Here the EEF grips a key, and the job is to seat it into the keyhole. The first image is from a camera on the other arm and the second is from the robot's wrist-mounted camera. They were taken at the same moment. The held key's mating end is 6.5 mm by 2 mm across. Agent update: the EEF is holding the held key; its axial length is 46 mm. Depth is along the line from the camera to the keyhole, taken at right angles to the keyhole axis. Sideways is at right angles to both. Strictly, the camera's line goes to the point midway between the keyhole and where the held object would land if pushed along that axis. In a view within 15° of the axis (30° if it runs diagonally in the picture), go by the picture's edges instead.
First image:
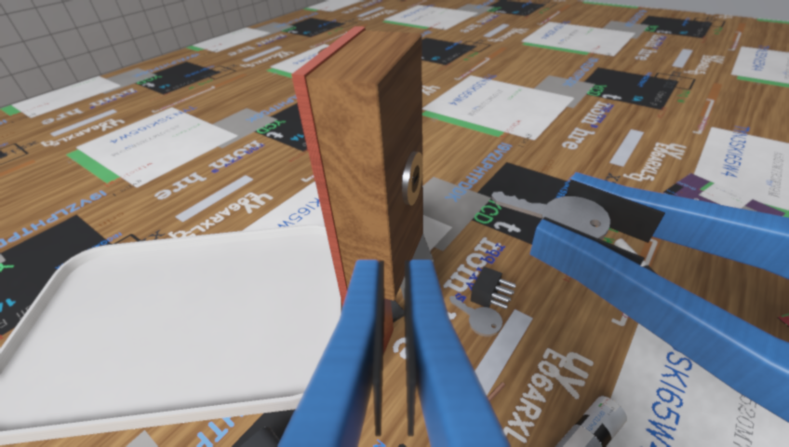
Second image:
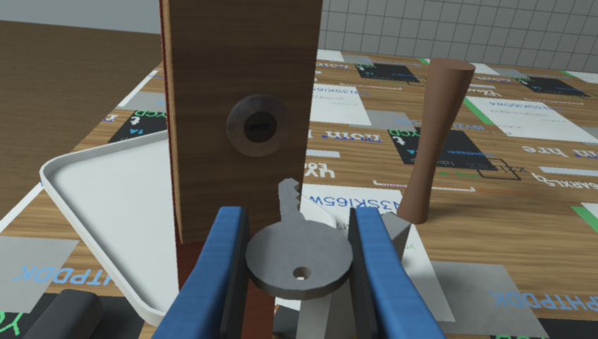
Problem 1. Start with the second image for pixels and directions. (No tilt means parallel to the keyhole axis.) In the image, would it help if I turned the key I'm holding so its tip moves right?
No

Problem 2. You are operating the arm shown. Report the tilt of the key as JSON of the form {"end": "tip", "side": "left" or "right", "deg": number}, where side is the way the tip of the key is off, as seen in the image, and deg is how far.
{"end": "tip", "side": "right", "deg": 11}

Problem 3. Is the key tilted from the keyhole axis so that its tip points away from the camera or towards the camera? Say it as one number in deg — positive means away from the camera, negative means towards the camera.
8

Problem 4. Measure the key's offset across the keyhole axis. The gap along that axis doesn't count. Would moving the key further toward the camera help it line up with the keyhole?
Yes

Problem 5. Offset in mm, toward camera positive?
-2.2 mm

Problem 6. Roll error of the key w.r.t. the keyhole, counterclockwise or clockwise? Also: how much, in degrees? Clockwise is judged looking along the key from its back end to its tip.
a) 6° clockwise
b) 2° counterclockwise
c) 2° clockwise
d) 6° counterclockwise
d

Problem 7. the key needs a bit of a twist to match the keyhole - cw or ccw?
cw
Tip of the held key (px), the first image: (492,195)
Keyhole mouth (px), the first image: (415,179)
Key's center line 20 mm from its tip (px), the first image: (539,209)
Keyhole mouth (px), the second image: (260,127)
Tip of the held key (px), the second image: (288,181)
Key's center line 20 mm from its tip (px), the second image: (294,220)
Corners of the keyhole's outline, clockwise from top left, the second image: (250,124), (270,123), (269,130), (250,131)
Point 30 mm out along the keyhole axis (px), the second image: (285,167)
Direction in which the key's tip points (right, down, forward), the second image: [-0.09, -0.48, 0.87]
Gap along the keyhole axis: 34.2 mm
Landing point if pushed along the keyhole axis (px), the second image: (260,133)
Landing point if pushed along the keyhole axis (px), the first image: (415,183)
